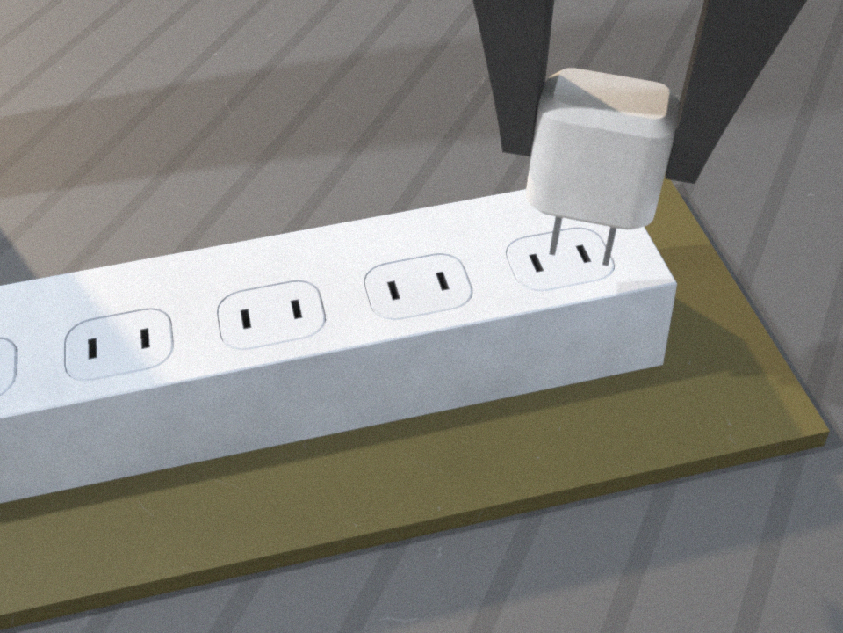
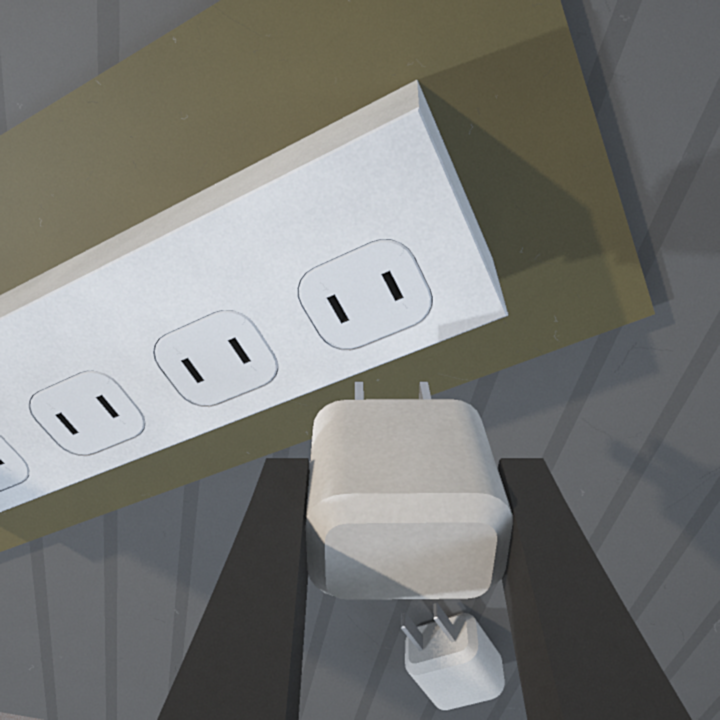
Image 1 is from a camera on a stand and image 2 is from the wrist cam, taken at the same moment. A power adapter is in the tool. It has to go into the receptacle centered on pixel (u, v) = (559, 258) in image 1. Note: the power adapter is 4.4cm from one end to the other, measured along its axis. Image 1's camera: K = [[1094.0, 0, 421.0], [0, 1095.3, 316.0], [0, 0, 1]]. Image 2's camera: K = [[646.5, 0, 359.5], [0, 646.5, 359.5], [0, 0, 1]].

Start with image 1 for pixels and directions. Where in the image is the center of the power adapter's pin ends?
(580, 253)
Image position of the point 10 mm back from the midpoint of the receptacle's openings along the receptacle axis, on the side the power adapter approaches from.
(561, 229)
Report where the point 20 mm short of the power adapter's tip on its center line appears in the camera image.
(593, 185)
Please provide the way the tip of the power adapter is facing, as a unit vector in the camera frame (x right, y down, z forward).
[-0.05, 0.72, 0.69]
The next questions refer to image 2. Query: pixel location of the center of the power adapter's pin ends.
(390, 394)
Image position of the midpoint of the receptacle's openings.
(364, 297)
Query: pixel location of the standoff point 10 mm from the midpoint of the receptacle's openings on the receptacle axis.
(362, 320)
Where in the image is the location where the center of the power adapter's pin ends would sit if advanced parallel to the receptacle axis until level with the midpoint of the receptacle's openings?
(392, 354)
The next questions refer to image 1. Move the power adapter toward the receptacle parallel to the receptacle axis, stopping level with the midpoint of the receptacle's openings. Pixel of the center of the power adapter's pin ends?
(576, 298)
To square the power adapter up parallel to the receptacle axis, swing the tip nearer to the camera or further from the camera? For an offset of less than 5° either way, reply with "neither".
neither
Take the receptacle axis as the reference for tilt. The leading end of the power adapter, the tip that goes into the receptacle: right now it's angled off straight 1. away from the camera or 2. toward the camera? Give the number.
2
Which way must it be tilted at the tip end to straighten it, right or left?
right
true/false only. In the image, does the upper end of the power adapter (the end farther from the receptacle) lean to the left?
false
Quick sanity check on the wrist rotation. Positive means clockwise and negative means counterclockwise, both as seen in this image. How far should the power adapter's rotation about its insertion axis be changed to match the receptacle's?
-27°
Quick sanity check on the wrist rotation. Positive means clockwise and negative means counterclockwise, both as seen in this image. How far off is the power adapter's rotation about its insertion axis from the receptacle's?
27°
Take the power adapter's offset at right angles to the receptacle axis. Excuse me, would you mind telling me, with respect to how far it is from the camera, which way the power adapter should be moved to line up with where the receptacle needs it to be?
Farther from the camera
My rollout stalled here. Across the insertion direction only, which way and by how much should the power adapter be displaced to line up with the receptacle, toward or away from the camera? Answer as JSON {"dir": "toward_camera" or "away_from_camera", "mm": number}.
{"dir": "away_from_camera", "mm": 14}
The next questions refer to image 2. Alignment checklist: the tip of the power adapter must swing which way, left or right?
right
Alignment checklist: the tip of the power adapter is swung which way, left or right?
left
